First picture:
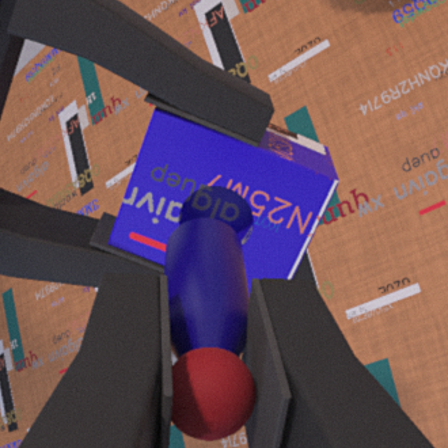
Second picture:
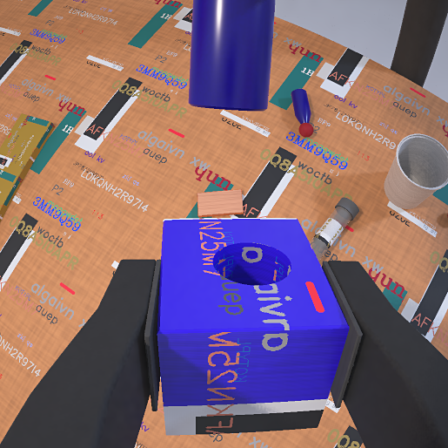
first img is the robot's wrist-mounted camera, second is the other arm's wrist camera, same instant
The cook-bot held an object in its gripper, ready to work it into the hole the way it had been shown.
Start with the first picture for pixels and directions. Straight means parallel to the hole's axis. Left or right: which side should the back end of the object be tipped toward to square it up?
Left
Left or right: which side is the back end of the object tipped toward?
Right
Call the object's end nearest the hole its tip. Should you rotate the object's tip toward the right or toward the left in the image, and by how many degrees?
Toward the right, 7°
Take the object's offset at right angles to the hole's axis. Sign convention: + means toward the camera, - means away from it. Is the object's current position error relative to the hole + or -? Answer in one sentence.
The error is +.
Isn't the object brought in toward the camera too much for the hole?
Yes
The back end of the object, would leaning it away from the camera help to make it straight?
No
